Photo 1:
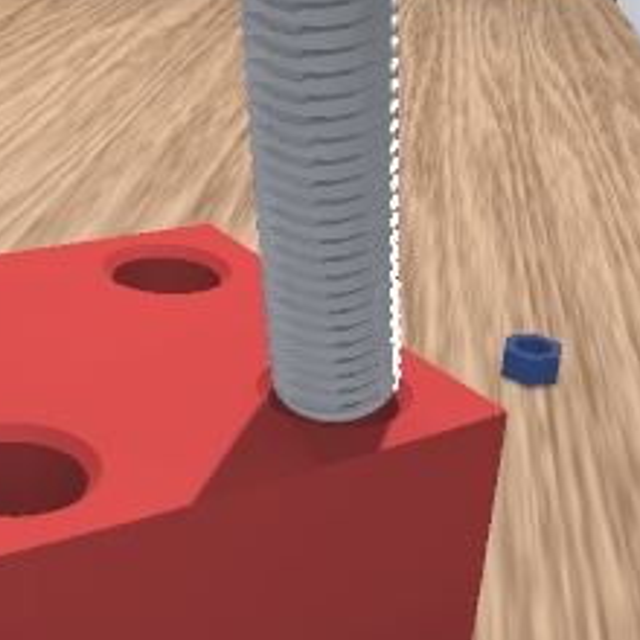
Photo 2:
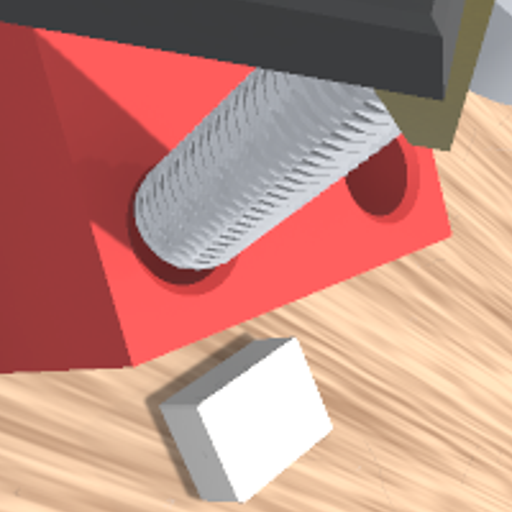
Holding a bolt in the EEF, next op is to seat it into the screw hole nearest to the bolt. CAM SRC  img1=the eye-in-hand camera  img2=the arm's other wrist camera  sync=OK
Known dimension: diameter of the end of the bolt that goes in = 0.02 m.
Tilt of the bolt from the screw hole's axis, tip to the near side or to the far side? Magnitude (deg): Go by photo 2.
15 degrees to the far side

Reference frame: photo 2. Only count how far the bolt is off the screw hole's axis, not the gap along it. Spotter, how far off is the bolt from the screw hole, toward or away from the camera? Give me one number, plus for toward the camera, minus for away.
+2.1 mm

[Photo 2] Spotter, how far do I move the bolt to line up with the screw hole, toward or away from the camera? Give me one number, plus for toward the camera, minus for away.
-2.1 mm

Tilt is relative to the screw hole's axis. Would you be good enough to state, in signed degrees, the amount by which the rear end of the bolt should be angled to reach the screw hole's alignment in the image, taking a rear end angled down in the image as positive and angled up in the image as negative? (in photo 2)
+15°

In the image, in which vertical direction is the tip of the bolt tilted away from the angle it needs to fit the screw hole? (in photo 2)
Down

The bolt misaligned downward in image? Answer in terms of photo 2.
No

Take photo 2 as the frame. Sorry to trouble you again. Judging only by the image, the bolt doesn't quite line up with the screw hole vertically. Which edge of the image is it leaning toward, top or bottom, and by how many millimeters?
Top, 1.5 mm
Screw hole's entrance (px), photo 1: (335, 389)
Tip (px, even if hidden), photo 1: (335, 377)
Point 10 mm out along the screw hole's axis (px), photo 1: (340, 331)
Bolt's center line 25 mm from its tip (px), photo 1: (328, 254)
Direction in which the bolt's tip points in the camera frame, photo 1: [-0.03, 0.79, 0.61]
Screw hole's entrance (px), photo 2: (187, 226)
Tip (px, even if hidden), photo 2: (189, 217)
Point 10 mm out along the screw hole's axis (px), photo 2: (226, 221)
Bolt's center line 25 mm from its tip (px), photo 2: (249, 166)
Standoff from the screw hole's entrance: 3.4 mm
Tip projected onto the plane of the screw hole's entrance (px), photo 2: (176, 219)
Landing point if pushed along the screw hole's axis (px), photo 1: (333, 396)

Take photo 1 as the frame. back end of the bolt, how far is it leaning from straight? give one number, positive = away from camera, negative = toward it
-21°

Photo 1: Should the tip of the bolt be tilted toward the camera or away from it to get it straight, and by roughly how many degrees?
Toward the camera, 21°
